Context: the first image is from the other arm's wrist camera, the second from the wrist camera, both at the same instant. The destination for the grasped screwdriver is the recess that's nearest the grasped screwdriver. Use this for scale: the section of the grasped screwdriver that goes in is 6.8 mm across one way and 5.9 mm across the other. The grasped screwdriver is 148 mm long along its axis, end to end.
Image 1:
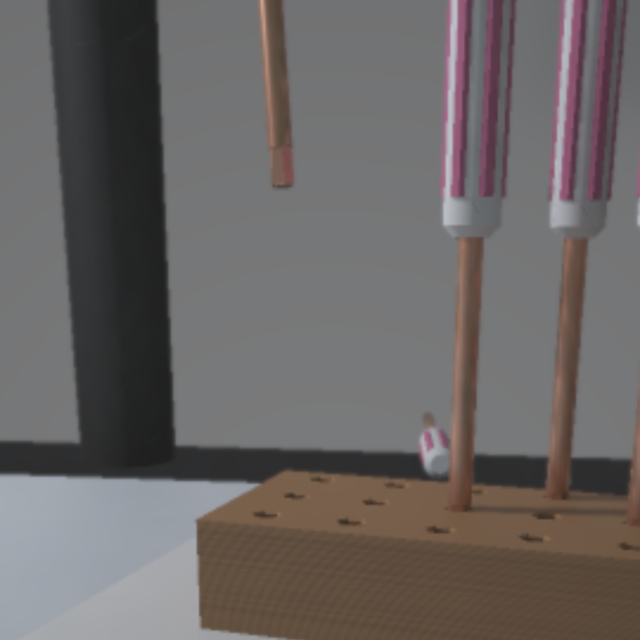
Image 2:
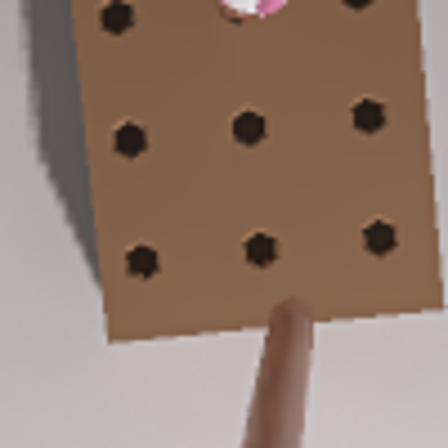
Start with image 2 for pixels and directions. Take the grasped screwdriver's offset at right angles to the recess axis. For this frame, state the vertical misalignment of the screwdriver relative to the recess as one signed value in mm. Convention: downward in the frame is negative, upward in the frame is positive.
-3.4 mm
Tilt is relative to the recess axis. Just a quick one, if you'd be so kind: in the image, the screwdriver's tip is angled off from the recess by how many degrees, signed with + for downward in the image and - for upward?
-7°
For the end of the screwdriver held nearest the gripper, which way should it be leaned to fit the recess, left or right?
right
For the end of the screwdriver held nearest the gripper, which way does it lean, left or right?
left
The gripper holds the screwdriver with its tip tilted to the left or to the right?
The tip is tilted to the right.
